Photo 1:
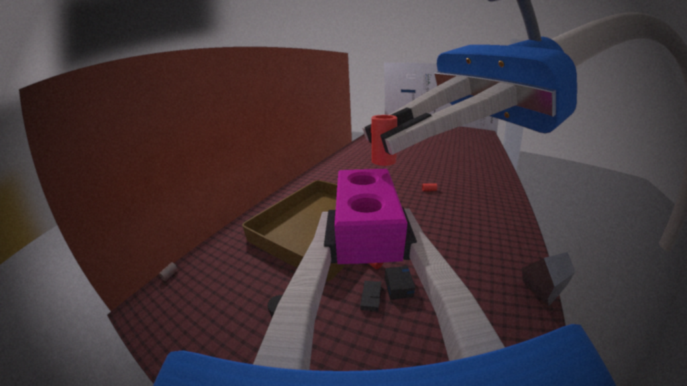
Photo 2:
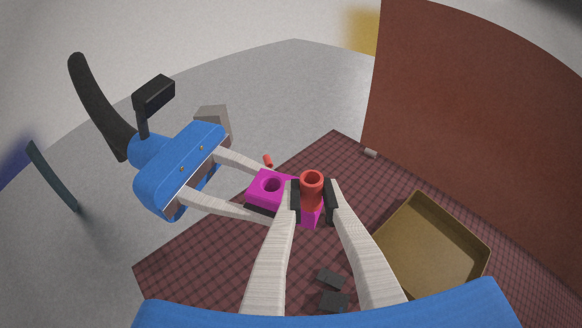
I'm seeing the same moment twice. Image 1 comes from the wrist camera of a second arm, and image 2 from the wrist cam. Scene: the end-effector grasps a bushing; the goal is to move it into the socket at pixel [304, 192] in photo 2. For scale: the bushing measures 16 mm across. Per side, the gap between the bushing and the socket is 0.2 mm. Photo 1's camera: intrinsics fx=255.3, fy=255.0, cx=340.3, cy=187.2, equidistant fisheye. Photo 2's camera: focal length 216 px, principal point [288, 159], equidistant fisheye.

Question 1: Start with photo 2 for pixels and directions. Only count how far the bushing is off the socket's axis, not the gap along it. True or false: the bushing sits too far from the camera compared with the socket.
False

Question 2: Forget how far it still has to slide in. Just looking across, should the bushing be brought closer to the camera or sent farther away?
farther away

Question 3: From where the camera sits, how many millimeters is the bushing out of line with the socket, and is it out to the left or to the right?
5 mm, to the right

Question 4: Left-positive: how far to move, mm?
5 mm
